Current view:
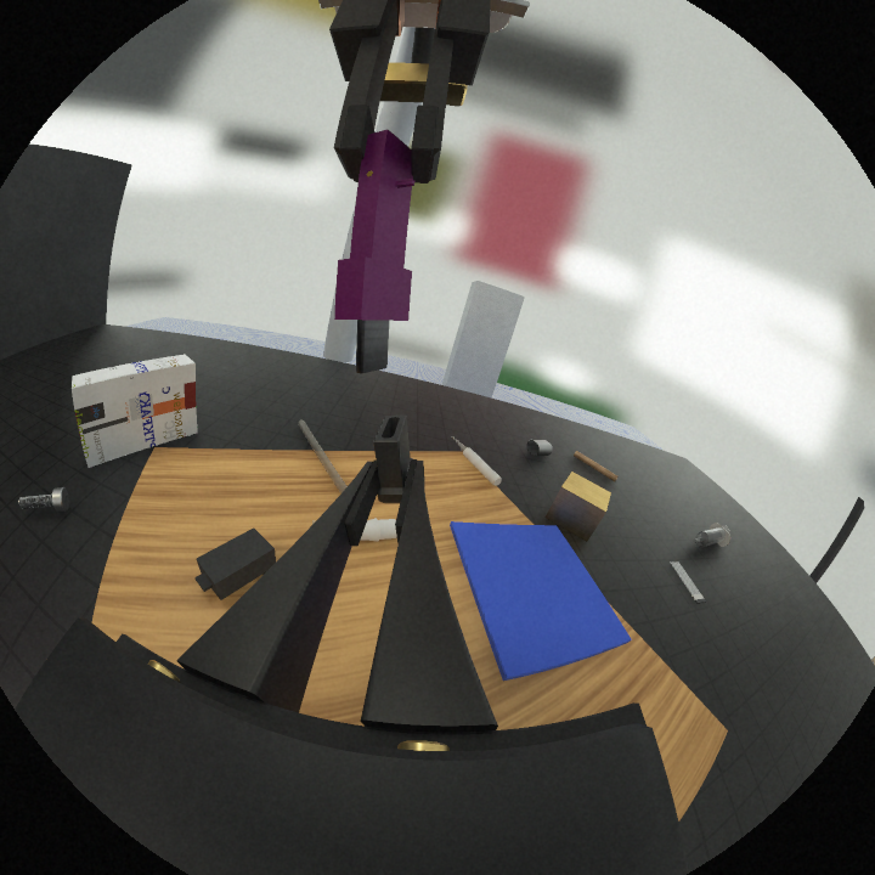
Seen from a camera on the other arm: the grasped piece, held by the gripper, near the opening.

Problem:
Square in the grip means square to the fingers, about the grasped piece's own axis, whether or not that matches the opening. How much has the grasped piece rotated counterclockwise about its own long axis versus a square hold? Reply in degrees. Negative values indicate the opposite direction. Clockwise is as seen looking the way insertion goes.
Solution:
-28
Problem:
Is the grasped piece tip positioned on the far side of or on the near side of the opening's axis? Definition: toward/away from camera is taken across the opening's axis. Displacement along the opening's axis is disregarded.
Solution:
far side
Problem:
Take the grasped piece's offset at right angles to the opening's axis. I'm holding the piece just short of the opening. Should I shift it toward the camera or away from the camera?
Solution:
I should shift it toward the camera.
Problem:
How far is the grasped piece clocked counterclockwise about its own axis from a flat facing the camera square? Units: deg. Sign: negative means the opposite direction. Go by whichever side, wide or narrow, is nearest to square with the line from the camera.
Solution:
-35
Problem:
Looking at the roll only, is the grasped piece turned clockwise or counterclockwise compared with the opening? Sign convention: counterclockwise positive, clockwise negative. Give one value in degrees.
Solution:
-22
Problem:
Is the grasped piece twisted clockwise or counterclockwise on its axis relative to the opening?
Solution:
clockwise
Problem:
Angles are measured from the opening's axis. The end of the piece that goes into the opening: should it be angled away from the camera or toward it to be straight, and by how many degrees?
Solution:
Away from the camera, 4°
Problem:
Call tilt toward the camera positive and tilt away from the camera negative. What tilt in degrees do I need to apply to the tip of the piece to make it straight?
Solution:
-4°
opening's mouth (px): (391, 426)
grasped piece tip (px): (372, 370)
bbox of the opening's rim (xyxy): [380, 417, 400, 438]
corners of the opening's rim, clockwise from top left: (389, 417), (400, 417), (392, 437), (380, 438)
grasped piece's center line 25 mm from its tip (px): (376, 292)
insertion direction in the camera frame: [0.04, 0.89, 0.45]
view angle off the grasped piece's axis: 80 degrees
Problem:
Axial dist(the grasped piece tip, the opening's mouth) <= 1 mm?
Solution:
no
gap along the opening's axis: 18.6 mm
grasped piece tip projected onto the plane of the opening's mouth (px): (378, 423)
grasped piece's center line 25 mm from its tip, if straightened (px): (365, 292)
